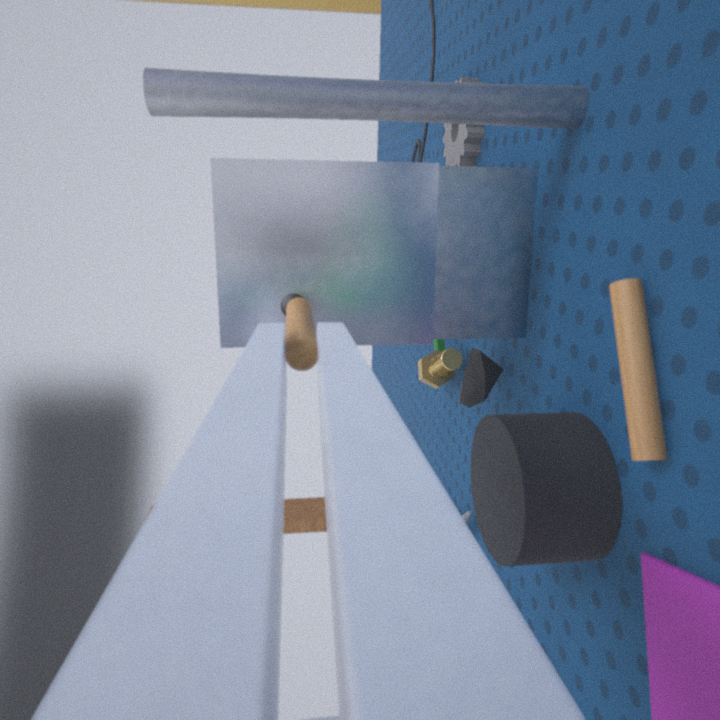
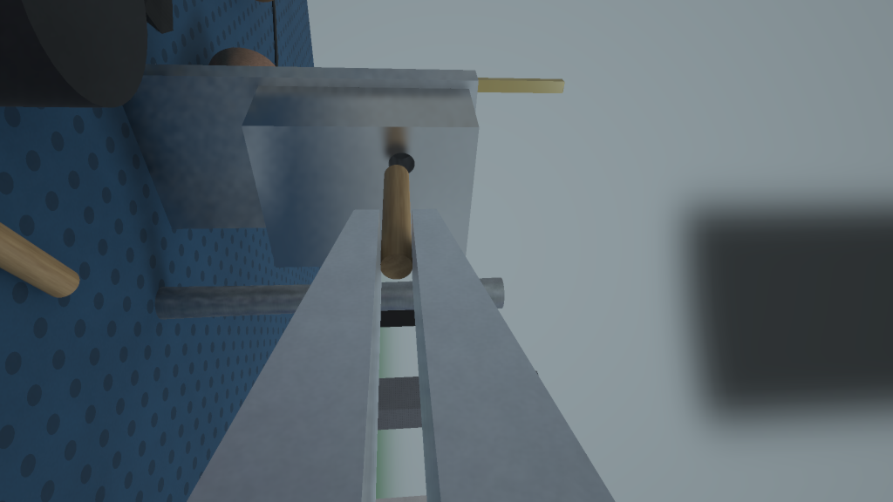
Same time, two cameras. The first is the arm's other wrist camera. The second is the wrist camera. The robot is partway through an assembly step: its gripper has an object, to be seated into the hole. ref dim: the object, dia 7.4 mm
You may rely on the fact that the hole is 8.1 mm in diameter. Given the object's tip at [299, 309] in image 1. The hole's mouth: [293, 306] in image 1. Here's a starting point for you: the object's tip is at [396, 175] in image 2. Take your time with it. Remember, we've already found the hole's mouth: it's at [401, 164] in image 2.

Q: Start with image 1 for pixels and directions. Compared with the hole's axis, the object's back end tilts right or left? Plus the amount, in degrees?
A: right, 1 deg
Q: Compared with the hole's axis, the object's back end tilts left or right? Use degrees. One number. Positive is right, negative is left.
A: 1
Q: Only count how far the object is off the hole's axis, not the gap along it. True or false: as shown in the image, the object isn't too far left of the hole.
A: True
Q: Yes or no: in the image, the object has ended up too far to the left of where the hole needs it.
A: No
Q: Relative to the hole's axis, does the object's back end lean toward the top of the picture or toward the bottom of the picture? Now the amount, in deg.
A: down, 6 deg
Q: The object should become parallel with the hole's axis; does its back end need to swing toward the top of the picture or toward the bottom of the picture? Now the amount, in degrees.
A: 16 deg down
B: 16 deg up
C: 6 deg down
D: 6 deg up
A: D
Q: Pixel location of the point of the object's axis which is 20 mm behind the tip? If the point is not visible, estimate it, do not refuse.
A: [300, 327]
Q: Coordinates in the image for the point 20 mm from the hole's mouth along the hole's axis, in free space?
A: [293, 314]
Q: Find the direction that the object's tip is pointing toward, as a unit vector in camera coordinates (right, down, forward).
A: [-0.12, -0.32, 0.94]
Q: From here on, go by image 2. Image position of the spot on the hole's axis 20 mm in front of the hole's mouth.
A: [403, 203]
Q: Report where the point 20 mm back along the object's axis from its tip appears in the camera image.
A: [396, 211]
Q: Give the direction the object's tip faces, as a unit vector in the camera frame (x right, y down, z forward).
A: [-0.09, -0.58, 0.81]
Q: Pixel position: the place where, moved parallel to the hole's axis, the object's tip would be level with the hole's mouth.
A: [396, 163]
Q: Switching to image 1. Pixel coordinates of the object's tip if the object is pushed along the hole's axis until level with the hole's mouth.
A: [299, 307]
